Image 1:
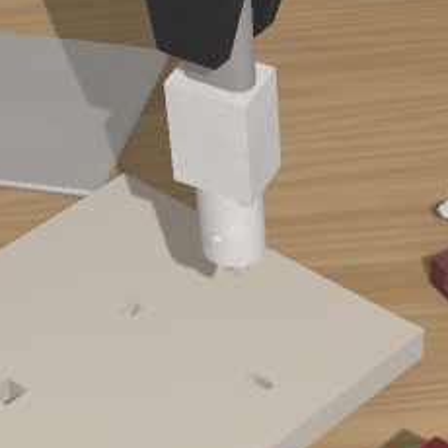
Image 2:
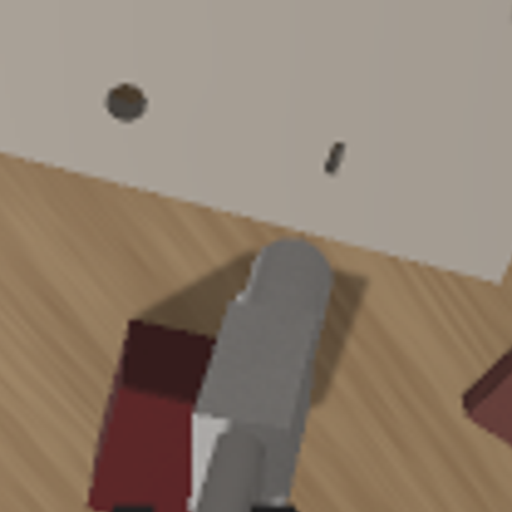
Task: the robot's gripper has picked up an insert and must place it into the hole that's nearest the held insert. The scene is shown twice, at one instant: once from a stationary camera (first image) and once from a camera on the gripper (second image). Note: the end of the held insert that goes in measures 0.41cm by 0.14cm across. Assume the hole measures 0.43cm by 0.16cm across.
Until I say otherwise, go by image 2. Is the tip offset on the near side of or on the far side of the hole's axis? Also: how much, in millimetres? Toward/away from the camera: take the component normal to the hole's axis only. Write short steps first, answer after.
Image 2: tip at [300, 245], hole at [334, 158]
Image 1: tip at [235, 274], hole at [259, 381]
Let g be the gap along the axis, d the offset away from image 2's camera, and s the offset to the right in image 2
s ≈ -4.2 mm
In image 2 it looks 8.9 mm out along the axis: 0.47 g + 0.88 d + 0.02 s = 8.9
In image 1 it looks 14.7 mm out along the axis: 0.76 g - 0.24 d + 0.6 s = 14.7
Solving: g = 22.1 mm, d = -1.6 mm
Final answer: near side, 1.6 mm
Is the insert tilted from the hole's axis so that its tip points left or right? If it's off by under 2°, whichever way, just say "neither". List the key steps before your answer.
Tip at [300, 245]
30 mm back along its center line: [251, 425]
If it were straight, that would be at [304, 419]
The difference has a component of 53.7 px left
At about 11.17 px/mm, that's 53.7 / 11.17 = 4.8 mm
Its back end leans asin(4.8 / 30) = 9° that way, so its tip points right
Final answer: right
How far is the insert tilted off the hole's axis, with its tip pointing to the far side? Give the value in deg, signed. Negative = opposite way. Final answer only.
-2
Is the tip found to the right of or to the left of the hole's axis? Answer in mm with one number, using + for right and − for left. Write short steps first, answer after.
Tip at [300, 245], hole at [334, 158]
Gap along the axis ≈ 22.1 mm
Pushed straight in, it lands at [298, 148]
Its miss has a component of 36.0 px left
Scale that way ≈ 8.52 px/mm
Offset = 36.0 / 8.52 = 4.2 mm
Final answer: -4.2
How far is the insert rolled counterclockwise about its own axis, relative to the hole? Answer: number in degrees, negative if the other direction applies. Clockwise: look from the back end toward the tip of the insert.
14
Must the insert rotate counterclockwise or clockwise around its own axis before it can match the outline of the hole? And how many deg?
clockwise, 14°
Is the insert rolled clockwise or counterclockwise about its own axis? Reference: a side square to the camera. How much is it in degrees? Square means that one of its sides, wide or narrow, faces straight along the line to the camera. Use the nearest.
Can't tell exactly from this view: somewhere between 4° clockwise and 34° counterclockwise. I'd look again from closer, or from another side.
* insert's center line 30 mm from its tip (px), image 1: [222, 113]
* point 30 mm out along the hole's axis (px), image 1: [256, 213]
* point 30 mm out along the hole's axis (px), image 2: [343, 297]
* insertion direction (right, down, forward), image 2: [0.09, -0.54, 0.84]
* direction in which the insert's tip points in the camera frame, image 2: [0.24, -0.56, 0.79]
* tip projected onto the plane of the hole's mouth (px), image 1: [238, 396]
